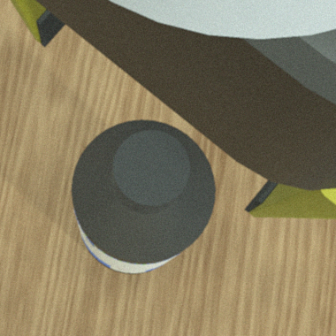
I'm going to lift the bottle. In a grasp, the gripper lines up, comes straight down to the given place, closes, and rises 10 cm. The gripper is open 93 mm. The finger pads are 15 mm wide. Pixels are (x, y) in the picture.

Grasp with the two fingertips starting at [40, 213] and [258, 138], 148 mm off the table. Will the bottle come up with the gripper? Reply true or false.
true
